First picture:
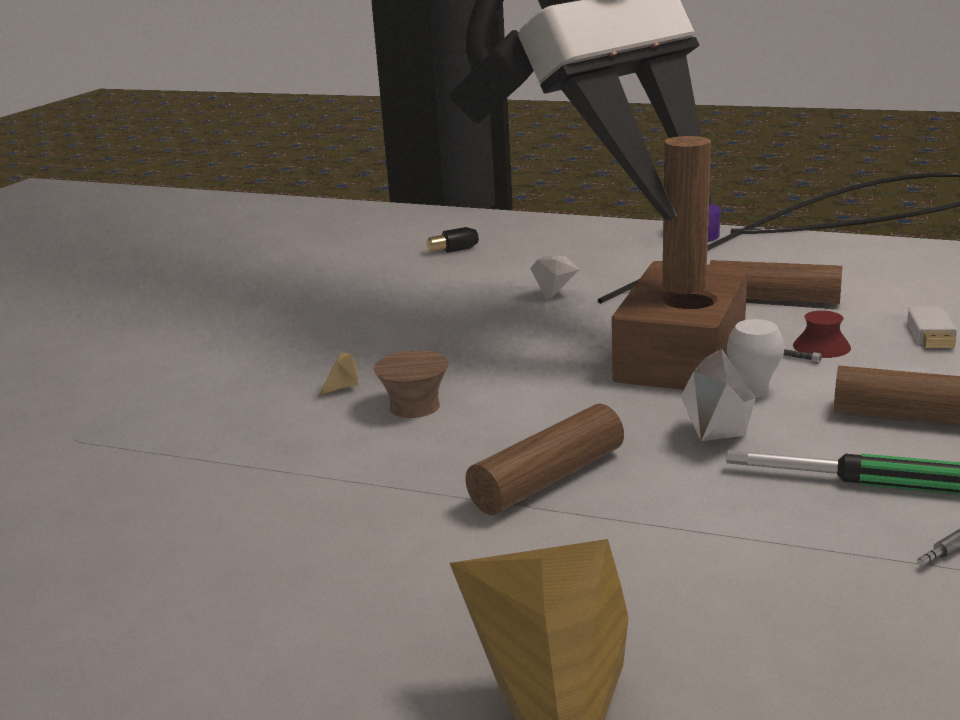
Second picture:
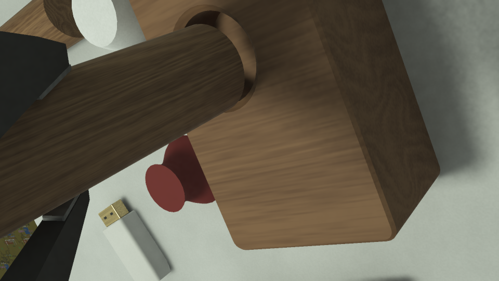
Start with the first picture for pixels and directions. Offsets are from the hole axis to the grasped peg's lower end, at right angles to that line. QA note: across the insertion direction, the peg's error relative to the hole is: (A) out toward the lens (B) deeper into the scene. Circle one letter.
B

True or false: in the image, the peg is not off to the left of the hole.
False
